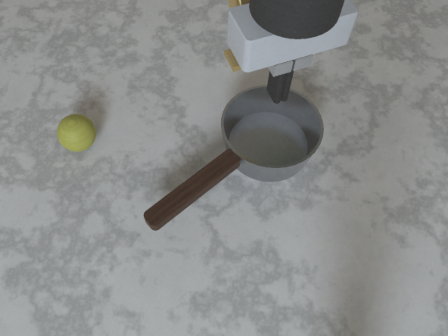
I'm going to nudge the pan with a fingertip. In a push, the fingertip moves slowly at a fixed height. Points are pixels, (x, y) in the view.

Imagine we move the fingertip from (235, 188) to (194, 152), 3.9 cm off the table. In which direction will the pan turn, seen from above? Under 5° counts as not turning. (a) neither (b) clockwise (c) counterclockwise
b
